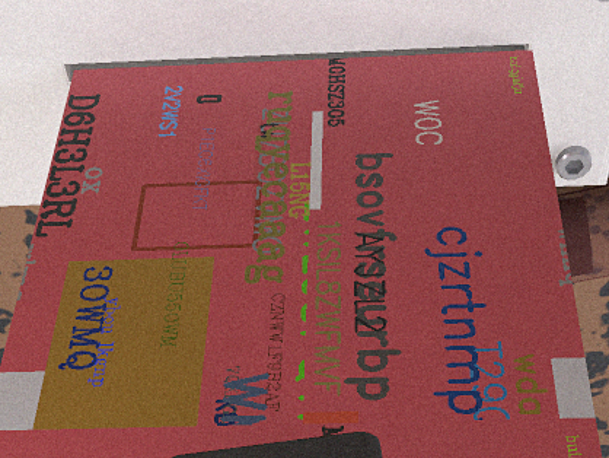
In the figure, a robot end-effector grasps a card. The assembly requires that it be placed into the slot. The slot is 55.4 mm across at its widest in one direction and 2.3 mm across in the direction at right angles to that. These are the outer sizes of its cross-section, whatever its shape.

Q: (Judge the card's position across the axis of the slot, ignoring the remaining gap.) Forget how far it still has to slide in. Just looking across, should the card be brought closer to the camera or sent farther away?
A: farther away

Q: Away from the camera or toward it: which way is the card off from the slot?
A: toward

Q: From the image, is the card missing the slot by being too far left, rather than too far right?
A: No

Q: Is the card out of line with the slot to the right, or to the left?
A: right

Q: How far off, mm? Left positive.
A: -0.8 mm
